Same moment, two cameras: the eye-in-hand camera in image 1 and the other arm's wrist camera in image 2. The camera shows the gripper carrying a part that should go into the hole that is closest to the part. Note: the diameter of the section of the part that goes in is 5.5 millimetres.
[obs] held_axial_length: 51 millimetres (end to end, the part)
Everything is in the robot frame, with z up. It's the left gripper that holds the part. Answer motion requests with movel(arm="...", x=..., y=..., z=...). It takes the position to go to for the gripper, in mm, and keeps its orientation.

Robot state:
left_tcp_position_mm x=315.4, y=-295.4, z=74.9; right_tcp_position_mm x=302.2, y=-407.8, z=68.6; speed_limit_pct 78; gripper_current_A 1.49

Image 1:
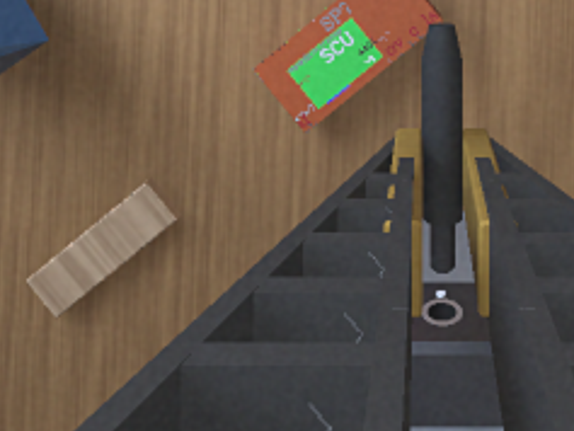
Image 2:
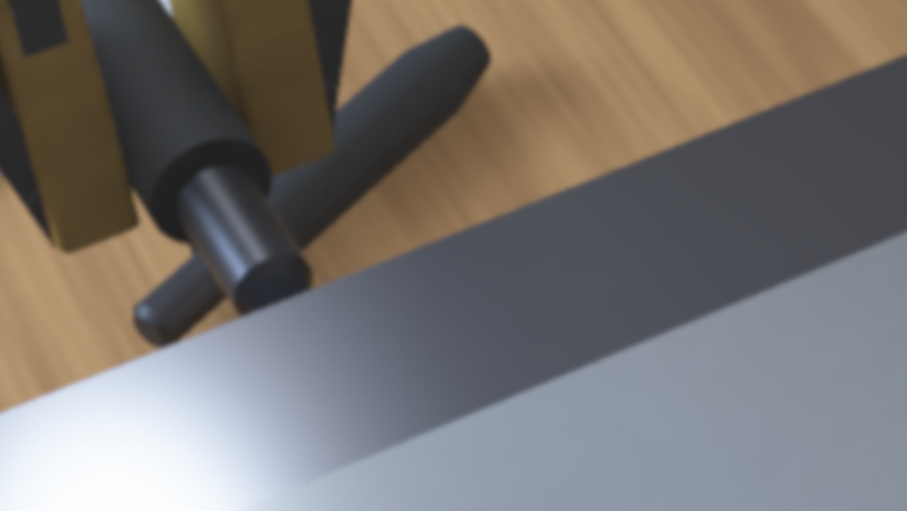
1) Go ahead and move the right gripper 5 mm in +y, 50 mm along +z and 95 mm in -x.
movel(arm="right", x=207.2, y=-402.8, z=118.6)
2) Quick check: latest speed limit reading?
78%
